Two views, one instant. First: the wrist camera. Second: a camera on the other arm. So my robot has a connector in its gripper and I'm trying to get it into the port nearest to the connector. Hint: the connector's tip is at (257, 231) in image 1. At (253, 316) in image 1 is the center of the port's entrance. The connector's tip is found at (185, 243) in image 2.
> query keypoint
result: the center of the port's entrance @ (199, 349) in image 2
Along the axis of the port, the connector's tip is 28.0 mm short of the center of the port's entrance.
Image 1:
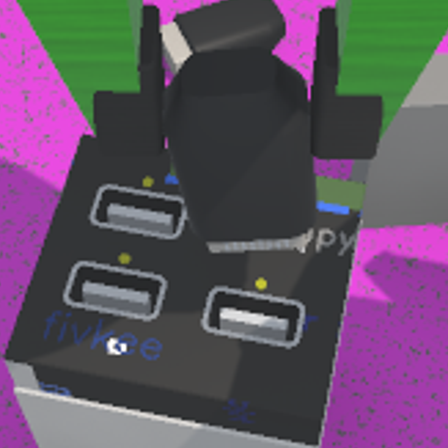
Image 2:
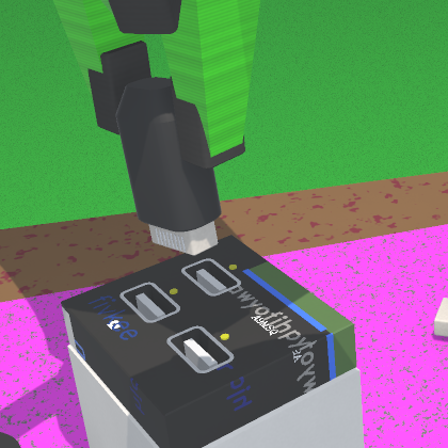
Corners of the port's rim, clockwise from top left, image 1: (215, 290), (301, 306), (293, 344), (205, 327)
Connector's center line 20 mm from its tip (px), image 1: (242, 151)
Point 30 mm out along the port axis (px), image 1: (258, 225)
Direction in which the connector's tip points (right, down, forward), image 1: [0.12, 0.51, 0.85]
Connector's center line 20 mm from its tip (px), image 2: (167, 156)
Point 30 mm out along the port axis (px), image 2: (183, 235)
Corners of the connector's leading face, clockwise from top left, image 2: (151, 242), (176, 230), (219, 243), (194, 256)
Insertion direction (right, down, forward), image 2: [0.04, 0.90, 0.43]
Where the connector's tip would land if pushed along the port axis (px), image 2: (200, 348)
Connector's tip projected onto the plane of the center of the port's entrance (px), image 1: (253, 316)
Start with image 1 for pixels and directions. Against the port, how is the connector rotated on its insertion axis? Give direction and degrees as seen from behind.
Anticlockwise 11°
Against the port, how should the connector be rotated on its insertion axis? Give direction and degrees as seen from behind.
Clockwise 11°
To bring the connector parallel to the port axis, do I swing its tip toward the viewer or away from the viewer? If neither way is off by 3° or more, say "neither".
neither
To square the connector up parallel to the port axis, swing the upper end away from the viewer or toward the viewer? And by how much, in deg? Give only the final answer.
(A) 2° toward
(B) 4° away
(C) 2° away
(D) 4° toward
A
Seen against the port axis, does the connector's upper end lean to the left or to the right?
Left
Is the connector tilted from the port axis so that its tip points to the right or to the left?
Right
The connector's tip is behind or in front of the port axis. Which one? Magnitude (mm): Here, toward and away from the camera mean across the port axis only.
0.1 mm behind
